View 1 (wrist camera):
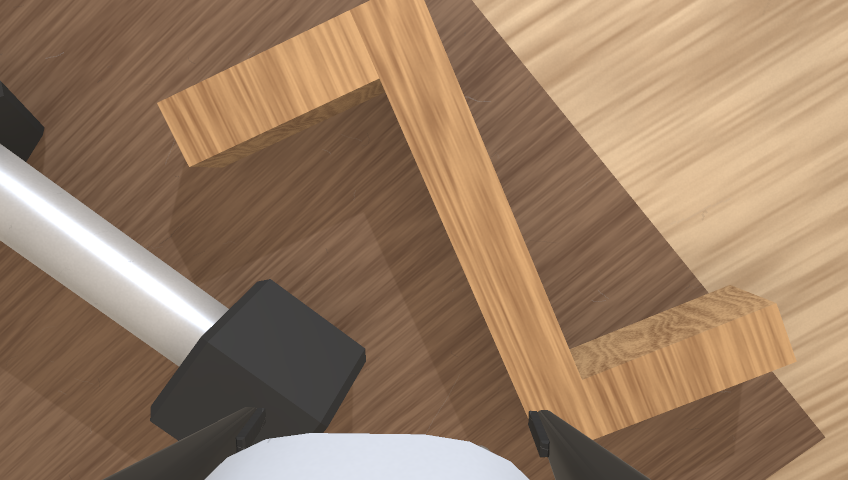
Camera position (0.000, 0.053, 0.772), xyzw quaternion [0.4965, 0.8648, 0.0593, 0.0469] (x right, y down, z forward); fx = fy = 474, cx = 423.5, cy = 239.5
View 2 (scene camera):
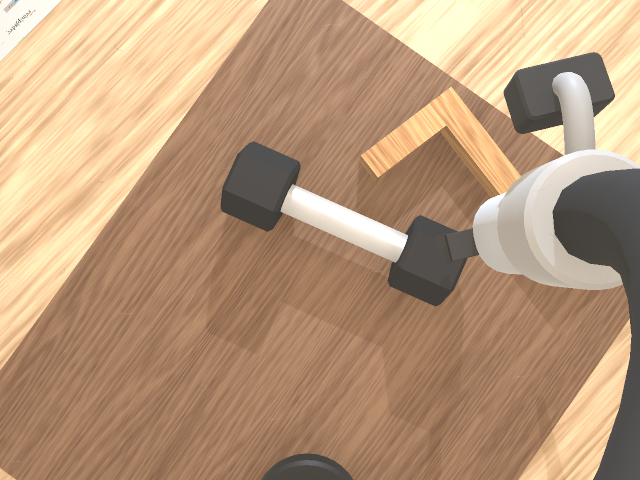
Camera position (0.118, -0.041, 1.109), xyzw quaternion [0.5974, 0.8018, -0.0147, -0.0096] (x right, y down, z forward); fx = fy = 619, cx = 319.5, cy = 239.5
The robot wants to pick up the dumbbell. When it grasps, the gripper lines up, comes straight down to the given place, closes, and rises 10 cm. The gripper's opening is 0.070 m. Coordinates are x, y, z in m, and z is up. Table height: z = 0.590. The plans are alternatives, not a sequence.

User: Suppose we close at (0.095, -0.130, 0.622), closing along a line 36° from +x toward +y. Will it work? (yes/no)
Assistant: no

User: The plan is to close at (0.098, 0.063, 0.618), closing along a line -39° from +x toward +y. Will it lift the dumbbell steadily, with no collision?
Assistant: No.
